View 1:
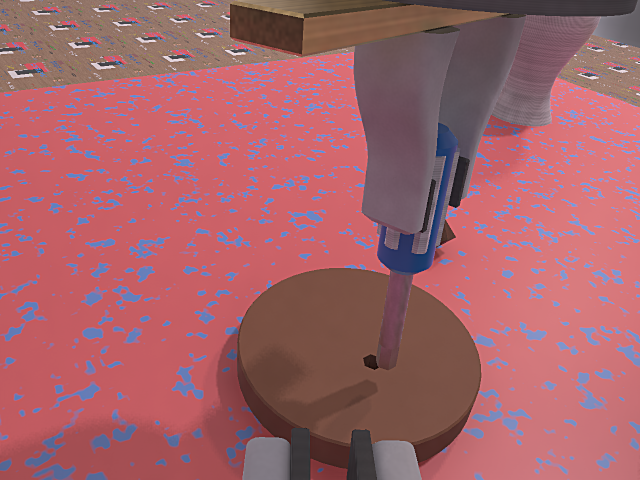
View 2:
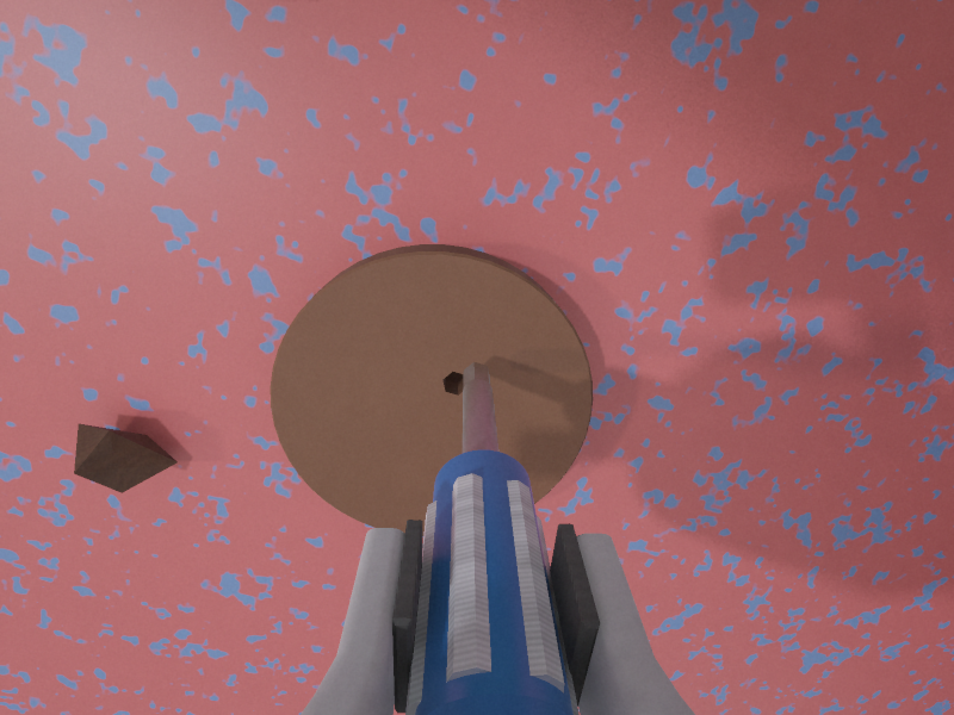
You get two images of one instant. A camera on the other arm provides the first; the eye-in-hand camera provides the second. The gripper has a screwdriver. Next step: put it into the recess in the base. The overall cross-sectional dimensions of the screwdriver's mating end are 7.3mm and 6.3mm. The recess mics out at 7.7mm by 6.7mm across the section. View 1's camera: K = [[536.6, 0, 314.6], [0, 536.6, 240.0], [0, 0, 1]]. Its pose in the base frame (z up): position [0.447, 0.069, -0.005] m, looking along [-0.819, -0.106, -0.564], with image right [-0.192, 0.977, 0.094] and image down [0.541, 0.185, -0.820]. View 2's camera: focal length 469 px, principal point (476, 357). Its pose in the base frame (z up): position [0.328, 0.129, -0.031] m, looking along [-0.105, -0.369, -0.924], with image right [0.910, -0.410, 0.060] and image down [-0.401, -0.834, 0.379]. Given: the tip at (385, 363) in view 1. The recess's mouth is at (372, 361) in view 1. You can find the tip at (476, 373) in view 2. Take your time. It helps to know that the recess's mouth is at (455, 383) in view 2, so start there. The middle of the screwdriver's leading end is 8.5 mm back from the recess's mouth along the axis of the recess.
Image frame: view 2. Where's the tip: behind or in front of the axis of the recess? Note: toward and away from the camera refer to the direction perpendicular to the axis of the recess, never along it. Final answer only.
in front
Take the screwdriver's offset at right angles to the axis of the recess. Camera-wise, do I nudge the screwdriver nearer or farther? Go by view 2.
farther
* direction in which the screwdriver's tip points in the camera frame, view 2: [-0.02, -0.43, 0.90]
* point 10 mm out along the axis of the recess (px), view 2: (456, 399)
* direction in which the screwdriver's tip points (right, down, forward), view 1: [-0.07, 0.86, 0.51]
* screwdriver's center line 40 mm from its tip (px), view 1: (402, 268)
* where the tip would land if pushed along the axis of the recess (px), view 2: (474, 360)
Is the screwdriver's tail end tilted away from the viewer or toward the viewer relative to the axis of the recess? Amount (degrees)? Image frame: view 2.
away, 3 deg
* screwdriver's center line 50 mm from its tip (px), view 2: (483, 513)
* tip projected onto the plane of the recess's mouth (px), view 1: (381, 380)
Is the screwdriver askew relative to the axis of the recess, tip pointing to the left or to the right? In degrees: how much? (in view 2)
right, 2 deg
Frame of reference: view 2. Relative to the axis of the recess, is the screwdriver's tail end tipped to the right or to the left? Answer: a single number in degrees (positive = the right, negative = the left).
-2
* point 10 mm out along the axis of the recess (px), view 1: (377, 342)
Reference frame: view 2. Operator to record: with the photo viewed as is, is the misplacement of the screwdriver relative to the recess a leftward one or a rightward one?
Rightward
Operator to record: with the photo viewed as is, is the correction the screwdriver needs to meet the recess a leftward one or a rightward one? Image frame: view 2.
Leftward
